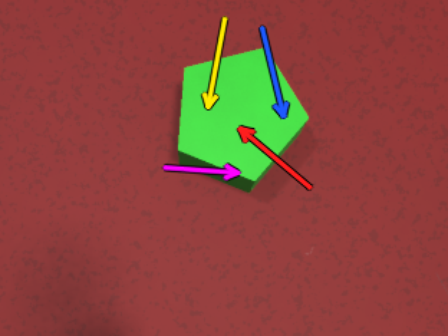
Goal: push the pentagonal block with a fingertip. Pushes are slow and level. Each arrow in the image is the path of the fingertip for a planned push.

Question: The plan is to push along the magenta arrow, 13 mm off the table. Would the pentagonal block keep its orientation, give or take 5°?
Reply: No
